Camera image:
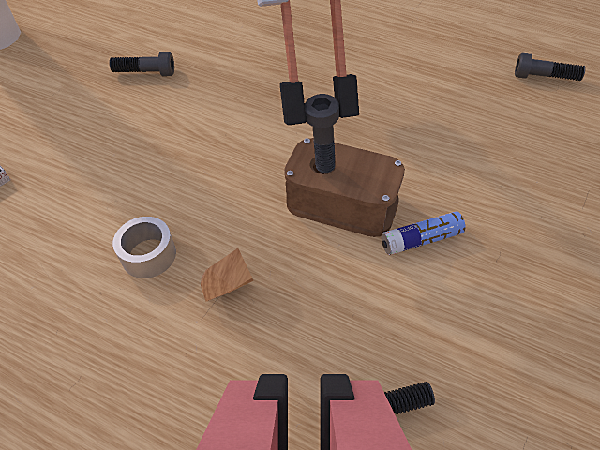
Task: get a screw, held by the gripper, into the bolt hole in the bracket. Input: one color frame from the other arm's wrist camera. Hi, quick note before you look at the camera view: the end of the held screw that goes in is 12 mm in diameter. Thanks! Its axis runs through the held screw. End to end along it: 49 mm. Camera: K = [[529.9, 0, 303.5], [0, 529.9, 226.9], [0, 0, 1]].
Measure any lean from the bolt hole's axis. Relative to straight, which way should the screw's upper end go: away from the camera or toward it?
Its upper end should go away from the camera.
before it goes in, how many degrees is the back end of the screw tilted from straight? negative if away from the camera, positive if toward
+2°
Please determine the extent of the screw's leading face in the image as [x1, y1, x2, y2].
[316, 159, 335, 173]
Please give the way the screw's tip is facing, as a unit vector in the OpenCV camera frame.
[0.08, 0.58, 0.81]
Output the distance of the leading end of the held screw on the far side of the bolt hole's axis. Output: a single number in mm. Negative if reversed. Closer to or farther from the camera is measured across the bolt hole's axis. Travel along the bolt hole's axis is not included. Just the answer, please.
-4
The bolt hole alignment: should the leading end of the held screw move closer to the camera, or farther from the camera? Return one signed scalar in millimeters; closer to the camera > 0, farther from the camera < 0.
-4
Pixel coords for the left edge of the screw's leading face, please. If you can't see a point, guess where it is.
[316, 166]
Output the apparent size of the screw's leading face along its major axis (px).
19
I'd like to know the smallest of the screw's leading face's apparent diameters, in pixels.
14
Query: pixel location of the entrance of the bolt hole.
[323, 164]
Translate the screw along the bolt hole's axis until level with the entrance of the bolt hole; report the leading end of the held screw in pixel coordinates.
[325, 169]
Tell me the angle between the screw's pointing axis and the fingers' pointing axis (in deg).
34
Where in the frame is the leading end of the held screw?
[325, 166]
